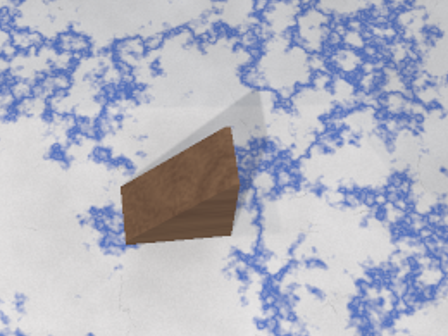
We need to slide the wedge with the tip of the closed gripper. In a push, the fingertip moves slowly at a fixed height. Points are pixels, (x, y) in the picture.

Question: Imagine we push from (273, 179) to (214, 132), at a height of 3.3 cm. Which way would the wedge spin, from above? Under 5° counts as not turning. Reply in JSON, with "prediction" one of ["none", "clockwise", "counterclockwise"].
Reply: {"prediction": "counterclockwise"}
